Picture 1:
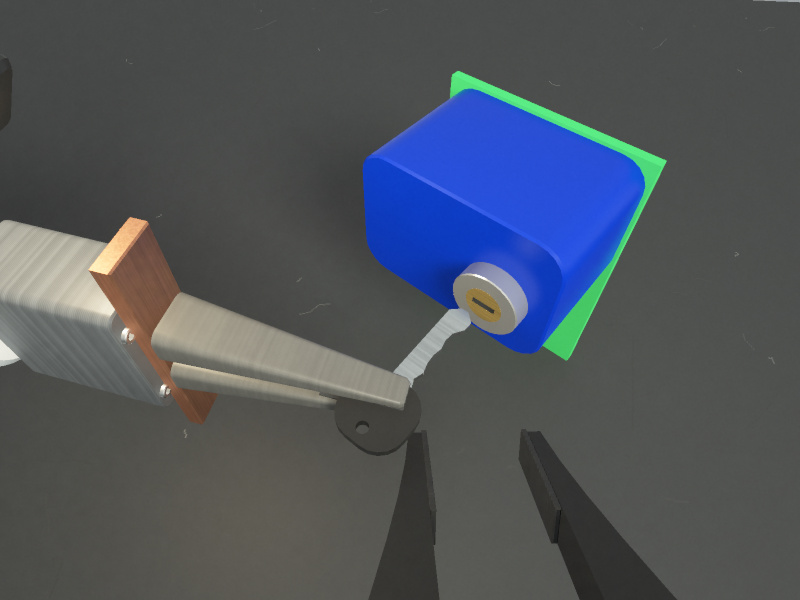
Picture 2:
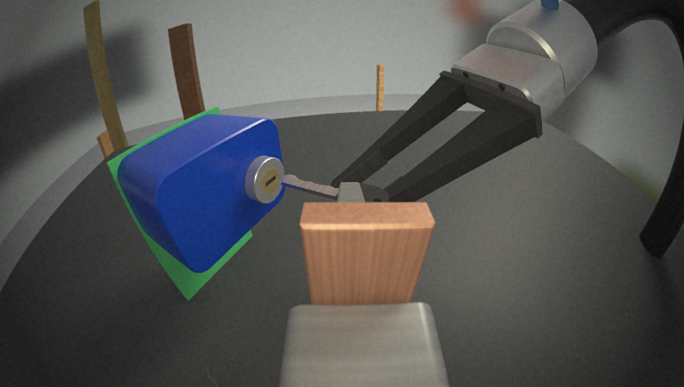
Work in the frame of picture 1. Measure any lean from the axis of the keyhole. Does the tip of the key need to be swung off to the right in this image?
Yes.

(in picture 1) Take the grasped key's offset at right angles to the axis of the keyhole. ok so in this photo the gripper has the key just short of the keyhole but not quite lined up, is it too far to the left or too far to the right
too far to the left

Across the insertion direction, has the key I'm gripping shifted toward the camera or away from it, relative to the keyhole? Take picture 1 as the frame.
It has shifted toward the camera.

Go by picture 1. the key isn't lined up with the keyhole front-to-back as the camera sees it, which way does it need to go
back, away from the camera

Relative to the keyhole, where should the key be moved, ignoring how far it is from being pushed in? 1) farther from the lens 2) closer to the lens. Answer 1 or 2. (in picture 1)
1
